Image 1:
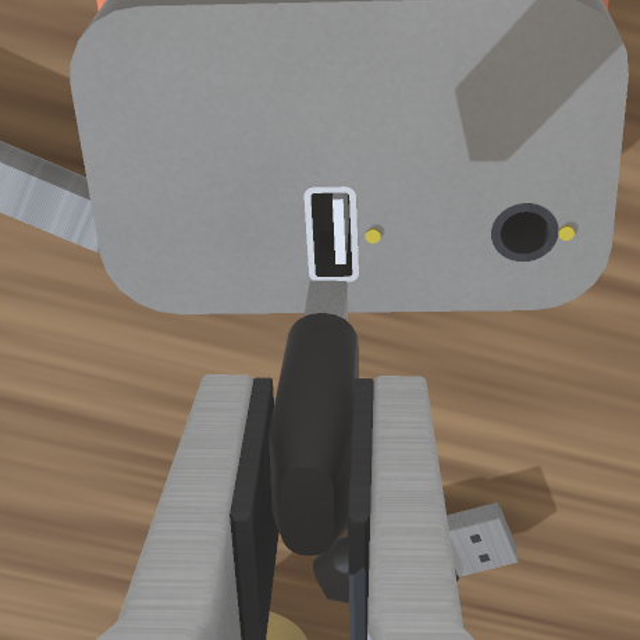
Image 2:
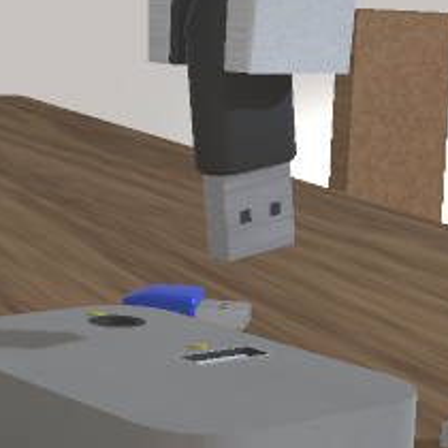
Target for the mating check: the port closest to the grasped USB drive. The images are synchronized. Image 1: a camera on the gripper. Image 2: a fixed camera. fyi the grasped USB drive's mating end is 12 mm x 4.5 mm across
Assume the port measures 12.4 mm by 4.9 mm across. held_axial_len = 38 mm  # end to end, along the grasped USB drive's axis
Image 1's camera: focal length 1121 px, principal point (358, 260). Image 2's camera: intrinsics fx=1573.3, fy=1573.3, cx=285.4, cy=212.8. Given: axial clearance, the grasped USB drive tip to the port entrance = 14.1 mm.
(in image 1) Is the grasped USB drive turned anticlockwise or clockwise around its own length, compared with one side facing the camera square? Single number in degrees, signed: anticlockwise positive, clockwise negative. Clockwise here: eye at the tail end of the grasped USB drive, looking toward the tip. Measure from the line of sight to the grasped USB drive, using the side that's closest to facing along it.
7
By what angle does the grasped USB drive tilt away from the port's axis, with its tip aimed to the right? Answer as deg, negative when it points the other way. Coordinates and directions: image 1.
1
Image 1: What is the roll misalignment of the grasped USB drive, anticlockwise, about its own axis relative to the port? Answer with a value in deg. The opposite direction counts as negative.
-1
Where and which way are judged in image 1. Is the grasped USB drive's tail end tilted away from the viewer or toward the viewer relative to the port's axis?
toward
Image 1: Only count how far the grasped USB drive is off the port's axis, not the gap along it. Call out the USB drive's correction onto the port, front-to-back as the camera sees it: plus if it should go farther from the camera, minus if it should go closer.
-4.3 mm
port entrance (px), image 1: (332, 235)
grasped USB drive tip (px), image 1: (329, 325)
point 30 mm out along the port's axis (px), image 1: (318, 377)
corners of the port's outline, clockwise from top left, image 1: (310, 193), (349, 192), (352, 276), (315, 276)
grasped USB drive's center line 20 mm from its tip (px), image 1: (319, 411)
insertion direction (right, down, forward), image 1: [0.03, -0.52, 0.86]
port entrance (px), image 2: (224, 355)
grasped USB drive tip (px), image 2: (252, 250)
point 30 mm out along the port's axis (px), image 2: (234, 135)
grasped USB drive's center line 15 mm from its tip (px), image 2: (245, 143)
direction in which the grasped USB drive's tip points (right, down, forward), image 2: [0.06, 0.97, 0.23]
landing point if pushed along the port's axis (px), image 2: (247, 351)
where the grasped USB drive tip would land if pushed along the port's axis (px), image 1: (334, 264)
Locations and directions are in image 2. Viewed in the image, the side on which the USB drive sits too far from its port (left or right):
Right
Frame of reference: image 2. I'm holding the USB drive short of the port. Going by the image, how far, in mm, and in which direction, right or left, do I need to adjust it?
3.2 mm, left
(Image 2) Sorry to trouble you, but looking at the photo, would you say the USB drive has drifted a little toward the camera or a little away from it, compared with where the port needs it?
away
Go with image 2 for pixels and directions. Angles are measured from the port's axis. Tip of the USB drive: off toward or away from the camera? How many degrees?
Away, 5°
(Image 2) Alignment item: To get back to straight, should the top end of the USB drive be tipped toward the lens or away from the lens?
The top end should be tipped 5° away from the lens.
